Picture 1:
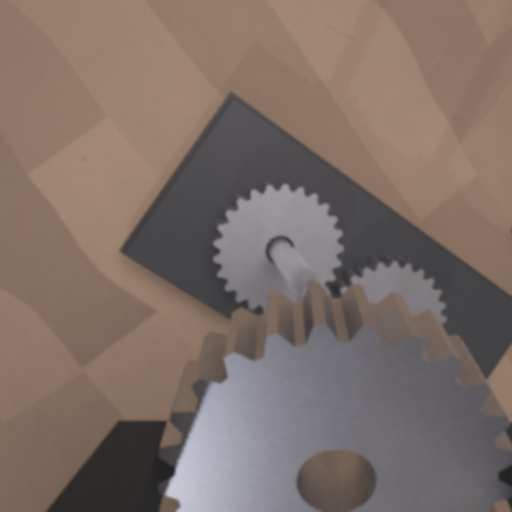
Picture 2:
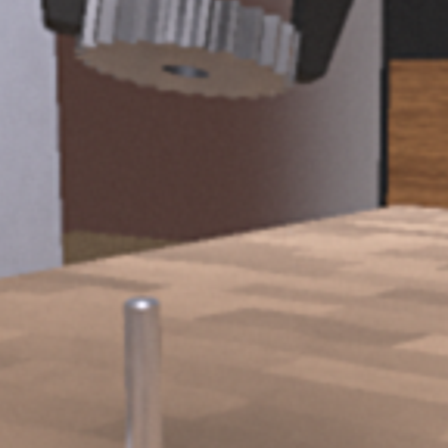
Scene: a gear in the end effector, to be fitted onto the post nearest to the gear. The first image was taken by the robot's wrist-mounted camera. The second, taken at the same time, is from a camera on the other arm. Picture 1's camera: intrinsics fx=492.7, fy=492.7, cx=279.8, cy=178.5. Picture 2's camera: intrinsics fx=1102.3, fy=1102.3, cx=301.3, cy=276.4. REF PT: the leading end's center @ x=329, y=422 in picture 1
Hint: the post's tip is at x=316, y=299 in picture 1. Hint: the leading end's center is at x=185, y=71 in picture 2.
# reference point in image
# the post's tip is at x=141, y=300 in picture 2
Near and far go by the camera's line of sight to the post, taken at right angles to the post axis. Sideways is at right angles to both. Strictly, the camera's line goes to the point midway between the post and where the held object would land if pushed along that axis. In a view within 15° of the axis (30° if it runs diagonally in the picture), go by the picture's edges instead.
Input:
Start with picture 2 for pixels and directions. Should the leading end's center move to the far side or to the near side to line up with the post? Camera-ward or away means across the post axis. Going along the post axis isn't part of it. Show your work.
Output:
Picture 2: leading end at x=185, y=71, post at x=141, y=300
Picture 1: leading end at x=329, y=422, post at x=316, y=299
Let g be the gap along the axis, d the offset away from picture 2's camera, and s the offset to the right in picture 2
s ≈ 10.1 mm
In picture 2 it looks 48.4 mm out along the axis: 0.98 g + 0.19 d = 48.4
In picture 1 it looks -9.5 mm across the axis (right is positive): -0.74 d - 0.68 s = -9.5
Solving: g = 48.7 mm, d = 3.6 mm
Answer: near side
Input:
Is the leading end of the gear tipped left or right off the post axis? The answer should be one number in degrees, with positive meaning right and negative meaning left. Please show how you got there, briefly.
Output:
Leading end at x=185, y=71
10 mm back along its center line: x=191, y=25
If it were straight, that would be at x=185, y=23
The difference has a component of 6.7 px right
At about 4.74 px/mm, that's 6.7 / 4.74 = 1.4 mm
Its tail end leans asin(1.4 / 10) = 8° that way, so its leading end points left
Answer: -8
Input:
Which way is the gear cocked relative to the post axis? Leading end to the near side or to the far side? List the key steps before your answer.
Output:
If it were straight, the gear would be seen about 91° from end-on
It's seen about 103° from end-on
Its tail end leans 103 - 91 = 12° to the far side, so its leading end points to the near side
Answer: near side
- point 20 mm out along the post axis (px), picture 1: x=340, y=331
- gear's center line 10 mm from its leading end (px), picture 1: x=336, y=479
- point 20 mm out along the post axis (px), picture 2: x=140, y=207
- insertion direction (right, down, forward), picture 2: [-0.01, 0.99, 0.17]
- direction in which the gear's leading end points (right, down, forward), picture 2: [-0.12, 0.99, -0.05]
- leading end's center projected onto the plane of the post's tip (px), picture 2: x=188, y=296
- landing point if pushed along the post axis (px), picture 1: x=274, y=307
